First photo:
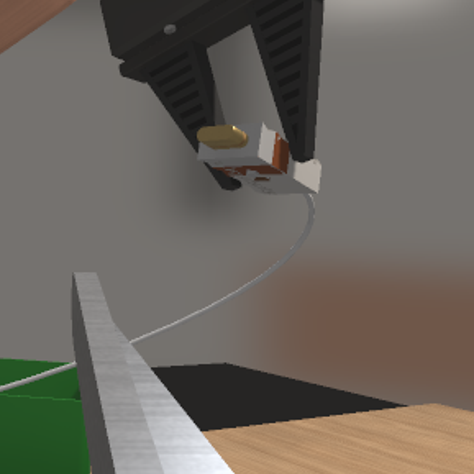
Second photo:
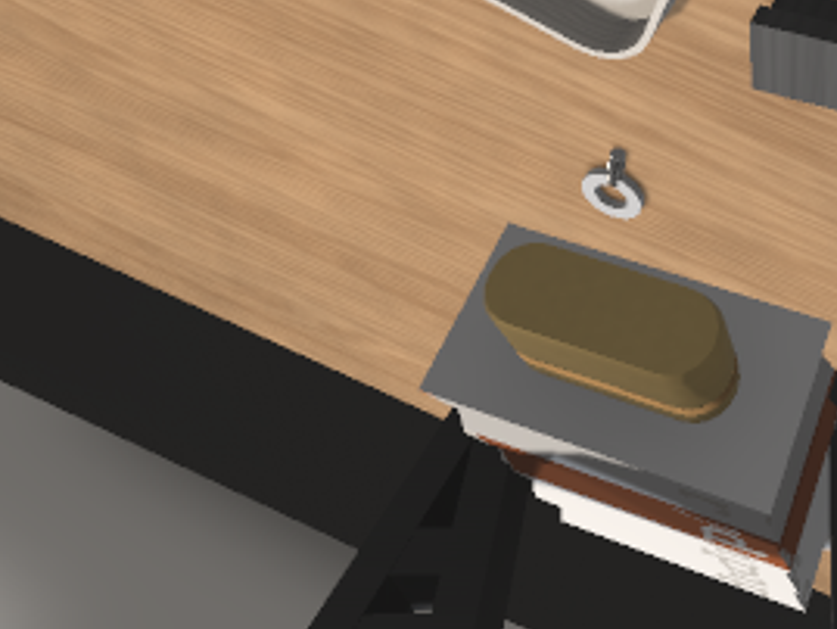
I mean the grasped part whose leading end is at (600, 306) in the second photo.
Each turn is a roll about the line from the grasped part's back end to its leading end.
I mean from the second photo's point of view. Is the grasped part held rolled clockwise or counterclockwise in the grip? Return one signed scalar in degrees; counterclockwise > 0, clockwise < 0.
-19
